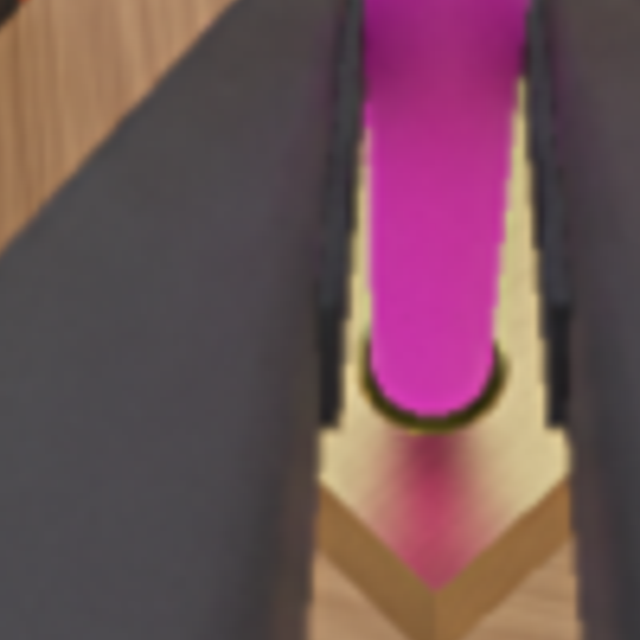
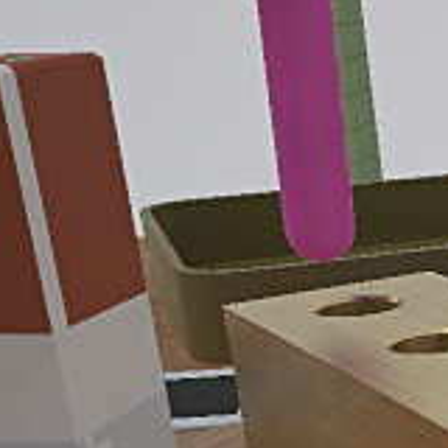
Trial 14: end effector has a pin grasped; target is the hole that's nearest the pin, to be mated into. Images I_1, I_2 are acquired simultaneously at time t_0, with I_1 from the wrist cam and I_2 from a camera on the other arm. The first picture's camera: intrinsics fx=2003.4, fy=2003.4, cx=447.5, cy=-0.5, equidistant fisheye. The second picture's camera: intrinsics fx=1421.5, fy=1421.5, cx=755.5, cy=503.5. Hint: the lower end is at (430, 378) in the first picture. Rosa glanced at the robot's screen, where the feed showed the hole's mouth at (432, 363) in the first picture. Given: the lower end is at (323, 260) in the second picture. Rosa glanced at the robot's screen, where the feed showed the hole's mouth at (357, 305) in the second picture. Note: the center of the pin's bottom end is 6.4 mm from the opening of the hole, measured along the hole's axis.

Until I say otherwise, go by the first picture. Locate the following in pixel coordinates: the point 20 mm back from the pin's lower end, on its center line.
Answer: (435, 259)

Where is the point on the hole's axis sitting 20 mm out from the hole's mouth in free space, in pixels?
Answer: (433, 256)

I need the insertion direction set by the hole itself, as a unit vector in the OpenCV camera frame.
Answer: [-0.01, 0.56, 0.83]

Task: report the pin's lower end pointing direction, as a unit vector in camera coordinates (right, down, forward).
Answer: [-0.02, 0.59, 0.81]

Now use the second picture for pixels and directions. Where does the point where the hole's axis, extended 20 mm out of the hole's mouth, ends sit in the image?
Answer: (338, 162)

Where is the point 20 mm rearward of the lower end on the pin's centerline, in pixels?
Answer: (307, 114)

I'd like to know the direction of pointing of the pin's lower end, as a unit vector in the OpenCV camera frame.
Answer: [0.00, 0.92, 0.39]

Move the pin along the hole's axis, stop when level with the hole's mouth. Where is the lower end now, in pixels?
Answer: (330, 305)

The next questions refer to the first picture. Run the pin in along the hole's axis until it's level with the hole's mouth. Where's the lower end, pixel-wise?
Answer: (430, 408)

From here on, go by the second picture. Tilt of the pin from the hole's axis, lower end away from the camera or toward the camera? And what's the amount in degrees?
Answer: 1° away

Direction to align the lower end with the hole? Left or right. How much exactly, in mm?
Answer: 3.7 mm right

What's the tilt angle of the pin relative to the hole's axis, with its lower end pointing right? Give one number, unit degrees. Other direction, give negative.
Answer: -1

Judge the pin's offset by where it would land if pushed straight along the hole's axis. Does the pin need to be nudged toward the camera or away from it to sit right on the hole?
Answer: Toward it

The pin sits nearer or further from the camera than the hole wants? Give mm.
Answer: Further, 1.8 mm.

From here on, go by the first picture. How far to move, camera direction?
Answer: 4.1 mm away from the camera.

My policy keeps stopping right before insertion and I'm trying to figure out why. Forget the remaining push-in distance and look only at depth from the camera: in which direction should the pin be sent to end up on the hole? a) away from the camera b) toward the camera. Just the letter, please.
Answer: a
